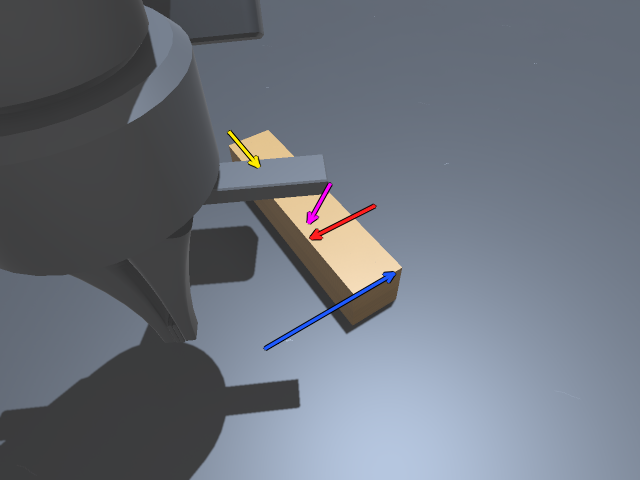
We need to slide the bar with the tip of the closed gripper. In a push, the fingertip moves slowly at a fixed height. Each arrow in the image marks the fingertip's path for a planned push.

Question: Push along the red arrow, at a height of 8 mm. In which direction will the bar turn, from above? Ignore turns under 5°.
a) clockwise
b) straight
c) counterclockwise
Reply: a

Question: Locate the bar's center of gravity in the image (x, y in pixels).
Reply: [305, 215]
